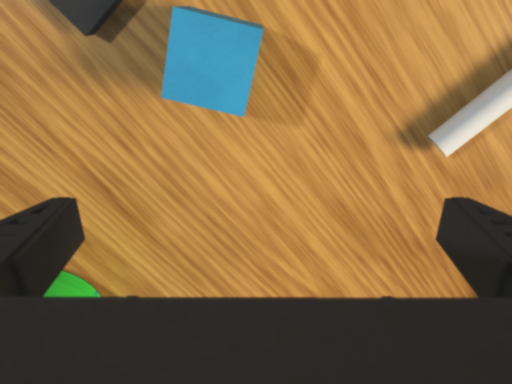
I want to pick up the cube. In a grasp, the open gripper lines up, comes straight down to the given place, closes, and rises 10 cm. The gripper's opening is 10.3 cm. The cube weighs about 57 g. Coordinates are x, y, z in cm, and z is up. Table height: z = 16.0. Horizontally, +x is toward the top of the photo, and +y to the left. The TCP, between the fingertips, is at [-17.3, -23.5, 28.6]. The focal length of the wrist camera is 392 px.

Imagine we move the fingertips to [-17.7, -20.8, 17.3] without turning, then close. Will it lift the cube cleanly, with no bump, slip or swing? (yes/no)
no

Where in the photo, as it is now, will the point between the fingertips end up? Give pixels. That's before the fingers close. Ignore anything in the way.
[209, 123]

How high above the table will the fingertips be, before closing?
1.3 cm
